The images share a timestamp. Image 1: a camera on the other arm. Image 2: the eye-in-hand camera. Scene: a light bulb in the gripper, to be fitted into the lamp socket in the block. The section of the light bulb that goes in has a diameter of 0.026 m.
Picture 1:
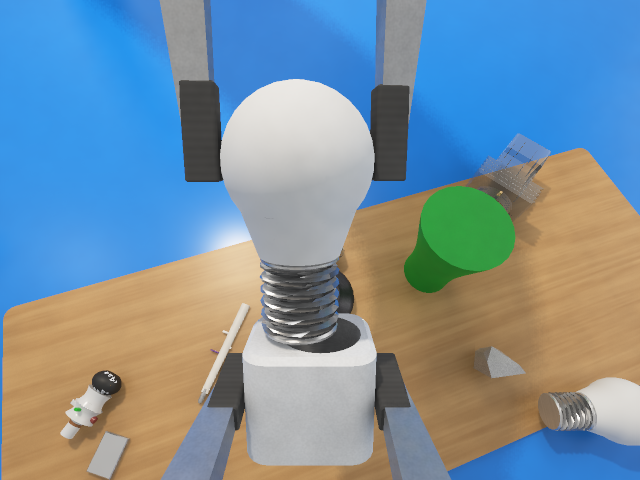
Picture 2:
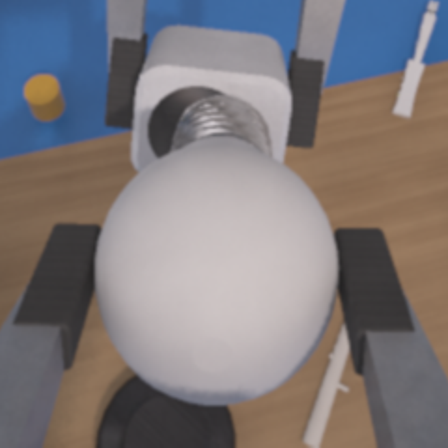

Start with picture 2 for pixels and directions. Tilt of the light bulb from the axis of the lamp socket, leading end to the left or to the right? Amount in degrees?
0°
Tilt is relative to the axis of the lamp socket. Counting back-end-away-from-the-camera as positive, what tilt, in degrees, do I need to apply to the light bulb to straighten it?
2 degrees
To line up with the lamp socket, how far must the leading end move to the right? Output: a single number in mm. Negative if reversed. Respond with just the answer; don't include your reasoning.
-6.8
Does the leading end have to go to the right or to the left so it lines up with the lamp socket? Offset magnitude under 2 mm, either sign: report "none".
Left
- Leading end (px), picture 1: [300, 327]
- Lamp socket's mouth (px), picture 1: [320, 332]
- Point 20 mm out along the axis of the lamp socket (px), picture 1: [320, 276]
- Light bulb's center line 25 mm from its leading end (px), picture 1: [299, 256]
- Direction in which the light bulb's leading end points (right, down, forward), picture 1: [0.00, 0.97, 0.24]
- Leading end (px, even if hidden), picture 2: [222, 137]
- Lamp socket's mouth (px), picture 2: [197, 132]
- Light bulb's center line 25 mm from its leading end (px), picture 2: [220, 185]
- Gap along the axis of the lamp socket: 2.0 mm
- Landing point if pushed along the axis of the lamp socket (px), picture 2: [222, 134]
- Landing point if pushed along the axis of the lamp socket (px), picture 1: [300, 332]
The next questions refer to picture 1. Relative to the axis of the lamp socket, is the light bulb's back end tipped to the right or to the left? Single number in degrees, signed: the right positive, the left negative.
0
